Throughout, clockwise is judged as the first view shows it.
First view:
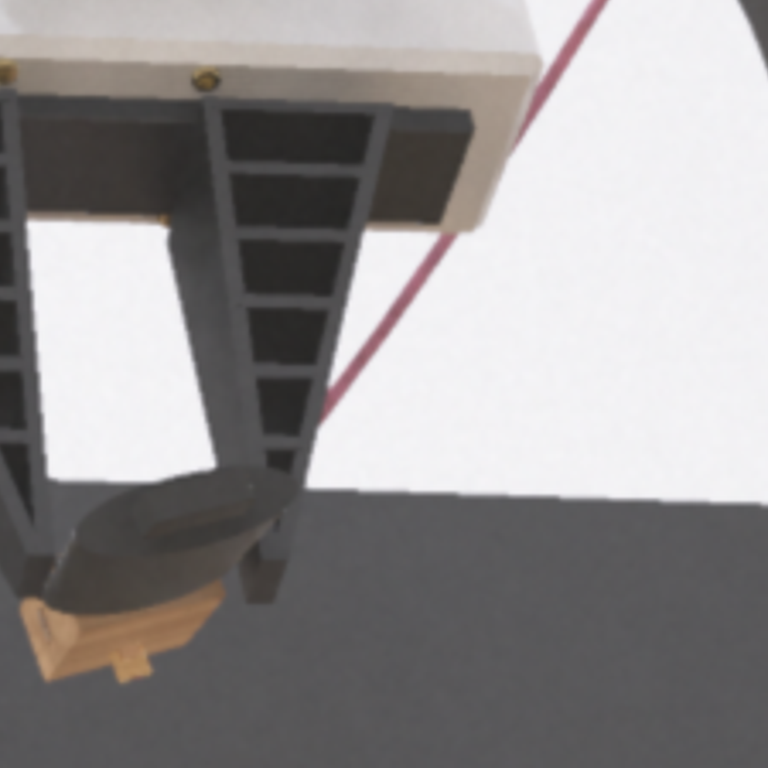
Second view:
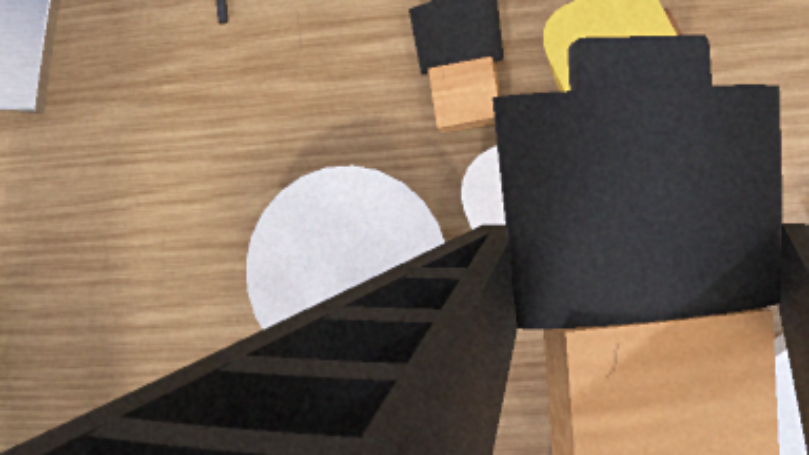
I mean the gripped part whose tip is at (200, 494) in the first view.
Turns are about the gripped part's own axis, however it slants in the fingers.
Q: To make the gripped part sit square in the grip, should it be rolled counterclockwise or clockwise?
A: clockwise
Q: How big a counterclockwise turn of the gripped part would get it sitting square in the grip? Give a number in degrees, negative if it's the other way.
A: -17
